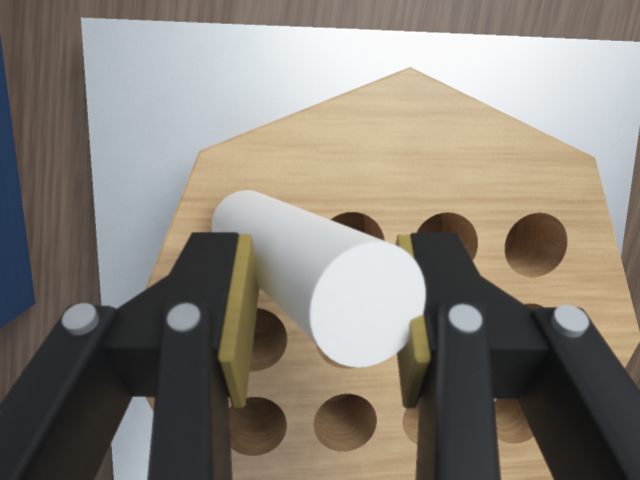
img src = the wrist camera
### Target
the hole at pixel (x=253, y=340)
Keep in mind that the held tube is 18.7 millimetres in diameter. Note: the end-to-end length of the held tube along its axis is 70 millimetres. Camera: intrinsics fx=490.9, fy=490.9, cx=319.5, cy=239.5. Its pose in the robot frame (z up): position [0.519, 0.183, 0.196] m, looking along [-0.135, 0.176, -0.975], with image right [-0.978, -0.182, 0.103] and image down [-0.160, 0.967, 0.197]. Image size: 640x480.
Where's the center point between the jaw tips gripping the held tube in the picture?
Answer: [324, 261]
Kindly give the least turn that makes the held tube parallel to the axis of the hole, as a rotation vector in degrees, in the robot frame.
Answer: [-2, 17, 0]
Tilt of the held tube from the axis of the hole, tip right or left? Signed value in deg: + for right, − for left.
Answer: -17
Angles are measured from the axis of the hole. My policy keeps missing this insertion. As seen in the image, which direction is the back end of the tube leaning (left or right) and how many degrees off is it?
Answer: Right, 17 degrees
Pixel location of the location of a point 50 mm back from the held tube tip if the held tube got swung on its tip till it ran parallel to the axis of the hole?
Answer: [232, 272]
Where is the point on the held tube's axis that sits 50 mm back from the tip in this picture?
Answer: [317, 271]
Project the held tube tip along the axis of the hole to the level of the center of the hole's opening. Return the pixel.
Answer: [246, 221]
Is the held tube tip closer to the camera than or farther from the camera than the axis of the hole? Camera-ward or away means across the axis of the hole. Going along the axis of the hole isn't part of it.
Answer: closer
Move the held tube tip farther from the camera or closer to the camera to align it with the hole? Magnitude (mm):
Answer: farther, 35 mm
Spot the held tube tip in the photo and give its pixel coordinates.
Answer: [245, 224]
